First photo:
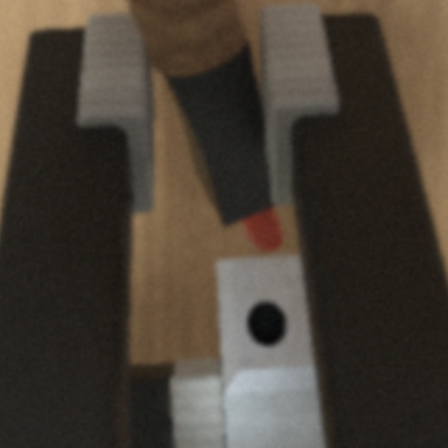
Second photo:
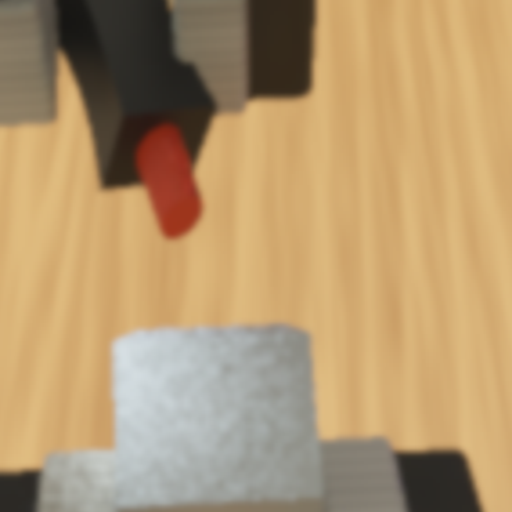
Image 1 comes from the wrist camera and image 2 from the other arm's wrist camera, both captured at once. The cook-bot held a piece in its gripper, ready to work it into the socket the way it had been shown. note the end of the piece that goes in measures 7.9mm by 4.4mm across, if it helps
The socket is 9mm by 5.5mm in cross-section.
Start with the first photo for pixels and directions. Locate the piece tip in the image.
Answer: (265, 233)
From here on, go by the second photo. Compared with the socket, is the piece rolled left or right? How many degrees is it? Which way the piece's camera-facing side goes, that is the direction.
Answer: 15° right
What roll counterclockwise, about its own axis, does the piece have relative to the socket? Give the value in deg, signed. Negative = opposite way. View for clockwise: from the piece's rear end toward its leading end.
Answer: +15
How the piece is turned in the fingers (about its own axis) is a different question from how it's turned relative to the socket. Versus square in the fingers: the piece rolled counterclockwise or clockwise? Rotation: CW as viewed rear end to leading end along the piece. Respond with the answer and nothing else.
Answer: Counterclockwise
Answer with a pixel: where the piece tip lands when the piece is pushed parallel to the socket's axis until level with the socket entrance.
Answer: (188, 368)
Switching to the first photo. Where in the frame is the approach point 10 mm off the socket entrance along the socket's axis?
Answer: (265, 269)
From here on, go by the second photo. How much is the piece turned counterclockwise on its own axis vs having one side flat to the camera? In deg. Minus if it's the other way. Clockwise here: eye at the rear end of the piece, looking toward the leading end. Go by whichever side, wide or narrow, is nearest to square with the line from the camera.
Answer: +23
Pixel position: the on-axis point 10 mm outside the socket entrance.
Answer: (183, 275)
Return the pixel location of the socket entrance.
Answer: (187, 368)
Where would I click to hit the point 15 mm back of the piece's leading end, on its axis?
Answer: (141, 100)
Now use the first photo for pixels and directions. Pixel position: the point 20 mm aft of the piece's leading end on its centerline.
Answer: (220, 111)
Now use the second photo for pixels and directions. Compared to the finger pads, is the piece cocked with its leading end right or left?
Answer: Right
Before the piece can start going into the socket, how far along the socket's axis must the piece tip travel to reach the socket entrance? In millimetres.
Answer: 16.3 mm
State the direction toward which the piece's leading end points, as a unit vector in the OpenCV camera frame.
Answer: [0.30, 0.86, -0.41]
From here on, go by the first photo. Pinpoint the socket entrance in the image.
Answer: (266, 323)
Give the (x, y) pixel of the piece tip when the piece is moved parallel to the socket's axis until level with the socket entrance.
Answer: (267, 324)
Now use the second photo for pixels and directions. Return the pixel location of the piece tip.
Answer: (182, 218)
